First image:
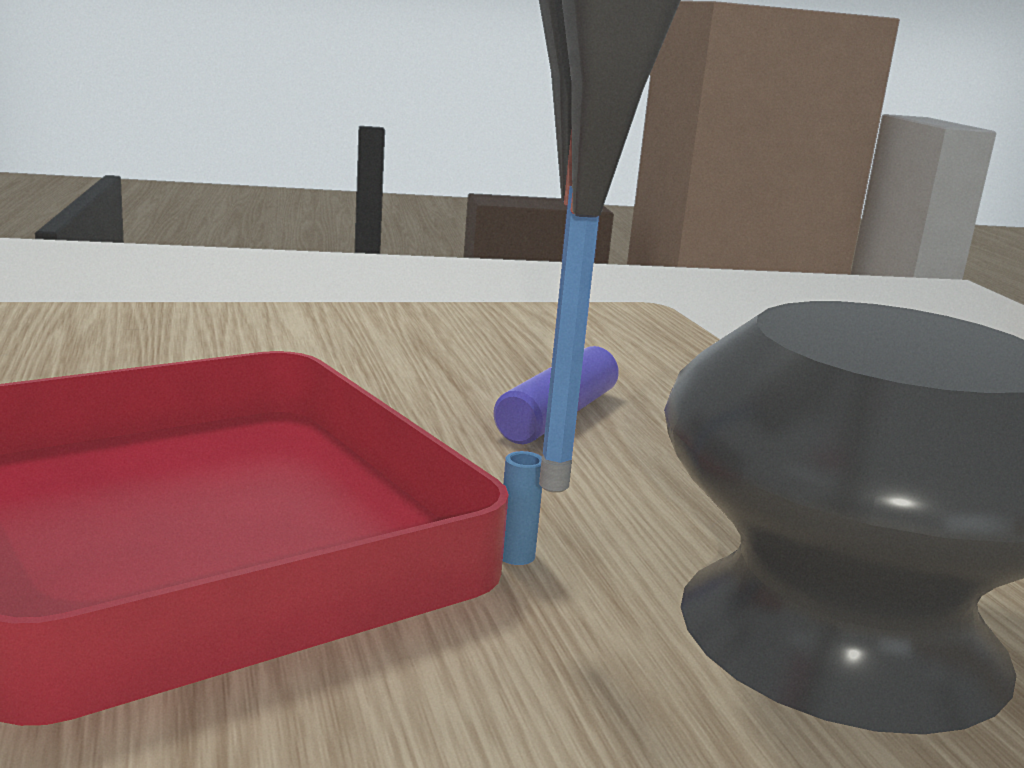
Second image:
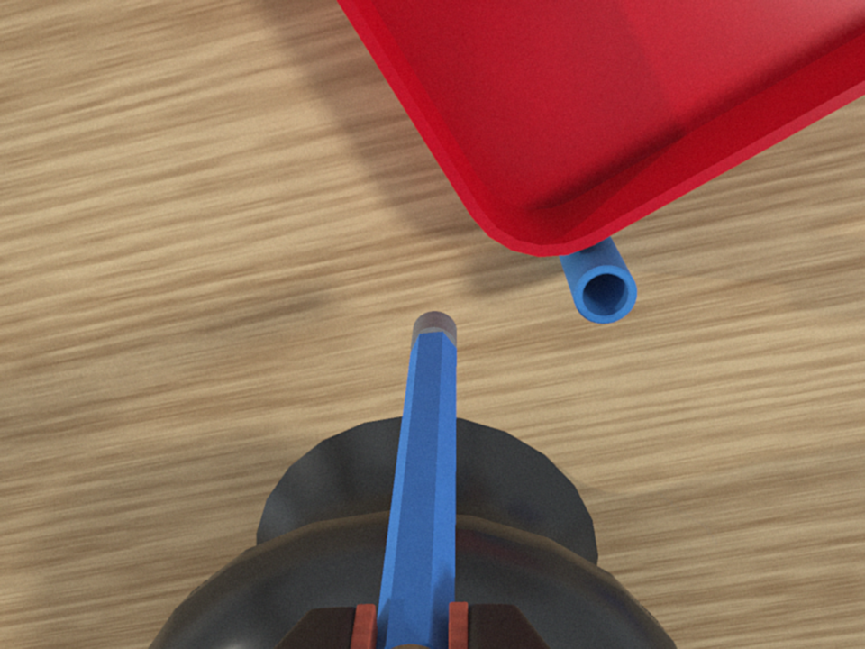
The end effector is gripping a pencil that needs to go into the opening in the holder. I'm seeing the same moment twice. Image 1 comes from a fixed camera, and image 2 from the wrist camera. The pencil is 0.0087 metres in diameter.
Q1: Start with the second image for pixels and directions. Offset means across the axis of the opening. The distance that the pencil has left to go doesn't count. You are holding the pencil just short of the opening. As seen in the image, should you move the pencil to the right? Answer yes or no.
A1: Yes
